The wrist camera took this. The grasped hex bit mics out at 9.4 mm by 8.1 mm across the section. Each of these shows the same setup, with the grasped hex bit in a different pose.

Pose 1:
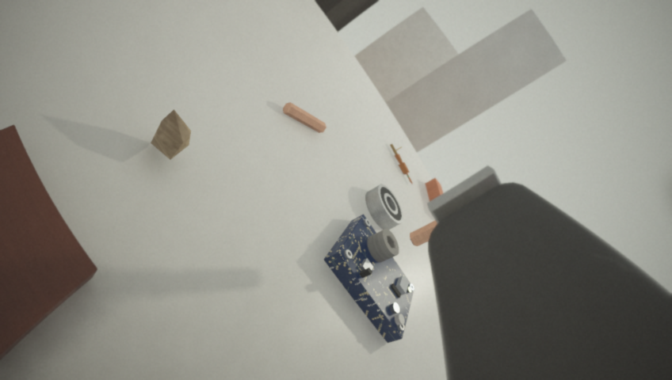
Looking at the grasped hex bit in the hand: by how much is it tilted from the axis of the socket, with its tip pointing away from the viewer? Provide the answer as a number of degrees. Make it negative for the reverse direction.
0

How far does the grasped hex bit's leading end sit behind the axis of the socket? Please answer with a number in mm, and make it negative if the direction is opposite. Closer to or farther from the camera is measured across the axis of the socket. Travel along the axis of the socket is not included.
-11.3

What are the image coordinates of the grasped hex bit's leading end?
[412, 240]

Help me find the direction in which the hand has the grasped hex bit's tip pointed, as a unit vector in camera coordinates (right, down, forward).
[-0.76, 0.47, 0.45]

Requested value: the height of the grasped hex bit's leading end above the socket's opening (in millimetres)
17.9 mm

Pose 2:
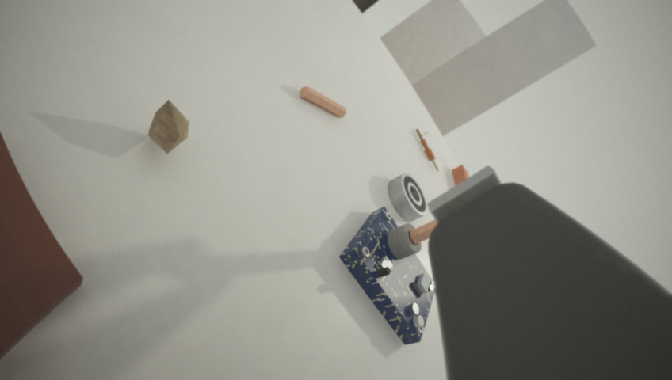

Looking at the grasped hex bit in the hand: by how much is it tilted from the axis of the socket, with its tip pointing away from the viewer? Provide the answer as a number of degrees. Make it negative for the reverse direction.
0

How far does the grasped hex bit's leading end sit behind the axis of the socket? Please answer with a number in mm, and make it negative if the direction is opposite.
0.0

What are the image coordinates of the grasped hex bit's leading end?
[413, 237]

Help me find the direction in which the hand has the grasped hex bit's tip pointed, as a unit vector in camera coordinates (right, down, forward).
[-0.72, 0.43, 0.54]

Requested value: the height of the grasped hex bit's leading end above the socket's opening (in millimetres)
0.2 mm

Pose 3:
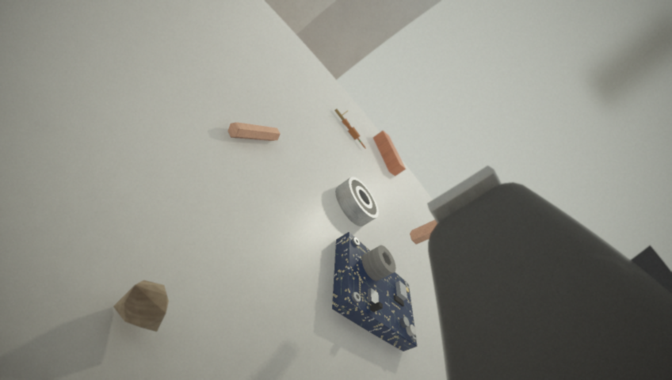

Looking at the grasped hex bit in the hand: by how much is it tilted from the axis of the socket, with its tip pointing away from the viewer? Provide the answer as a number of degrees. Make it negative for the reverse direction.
8

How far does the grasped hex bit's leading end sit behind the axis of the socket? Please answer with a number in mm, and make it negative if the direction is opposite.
3.7

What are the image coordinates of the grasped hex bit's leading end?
[413, 237]

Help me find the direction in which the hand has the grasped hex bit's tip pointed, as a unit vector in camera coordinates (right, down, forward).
[-0.72, 0.43, 0.54]

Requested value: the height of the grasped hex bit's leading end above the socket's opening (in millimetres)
19.7 mm

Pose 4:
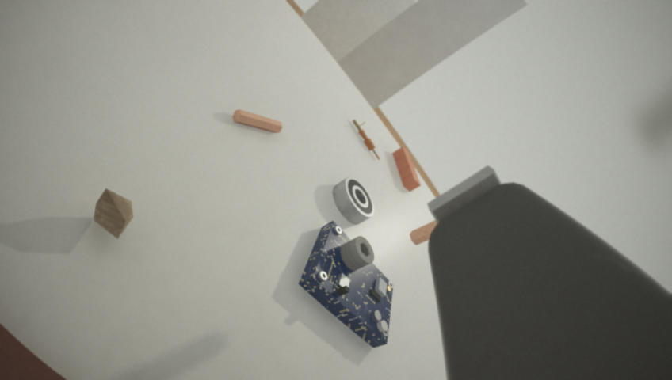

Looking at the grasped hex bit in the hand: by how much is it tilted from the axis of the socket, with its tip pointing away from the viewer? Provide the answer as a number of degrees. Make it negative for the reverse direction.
4

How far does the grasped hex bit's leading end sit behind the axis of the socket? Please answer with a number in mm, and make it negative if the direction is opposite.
5.2

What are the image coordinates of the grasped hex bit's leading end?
[413, 238]

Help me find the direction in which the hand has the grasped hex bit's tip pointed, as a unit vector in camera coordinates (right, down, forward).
[-0.73, 0.45, 0.52]

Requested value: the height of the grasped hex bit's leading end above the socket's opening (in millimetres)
29.6 mm

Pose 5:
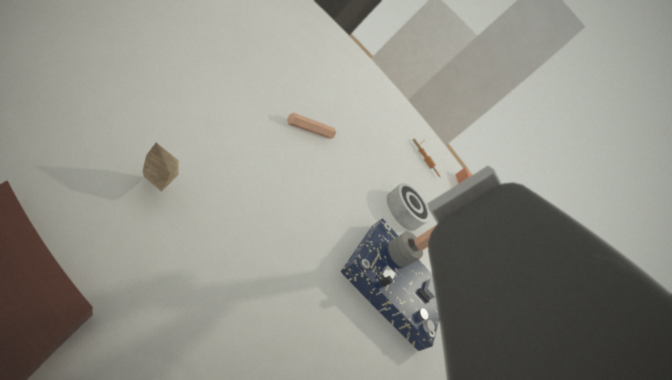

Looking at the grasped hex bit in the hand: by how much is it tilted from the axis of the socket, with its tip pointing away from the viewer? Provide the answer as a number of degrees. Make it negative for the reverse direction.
0

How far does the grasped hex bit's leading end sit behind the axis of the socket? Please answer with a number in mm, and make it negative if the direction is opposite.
0.5

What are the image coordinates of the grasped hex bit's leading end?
[418, 244]

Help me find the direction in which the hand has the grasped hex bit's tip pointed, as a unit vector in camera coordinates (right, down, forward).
[-0.63, 0.56, 0.54]

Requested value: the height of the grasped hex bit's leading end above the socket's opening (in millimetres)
2.7 mm

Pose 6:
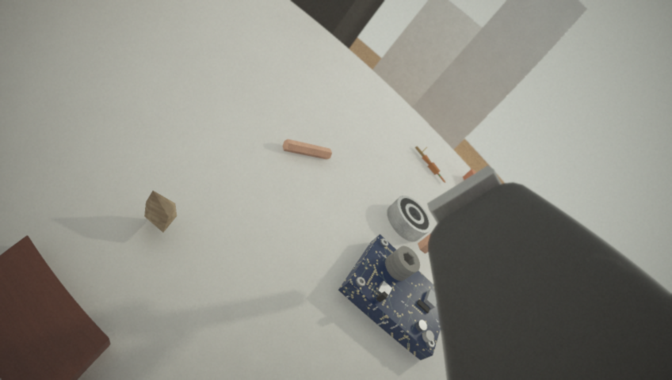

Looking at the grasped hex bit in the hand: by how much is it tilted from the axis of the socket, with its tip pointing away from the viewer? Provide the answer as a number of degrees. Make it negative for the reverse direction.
0

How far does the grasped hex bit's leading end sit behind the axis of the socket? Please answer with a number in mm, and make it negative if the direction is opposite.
1.4

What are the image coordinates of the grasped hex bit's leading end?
[422, 247]

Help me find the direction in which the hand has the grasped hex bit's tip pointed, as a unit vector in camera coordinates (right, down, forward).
[-0.54, 0.62, 0.57]

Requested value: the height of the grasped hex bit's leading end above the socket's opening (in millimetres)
11.5 mm
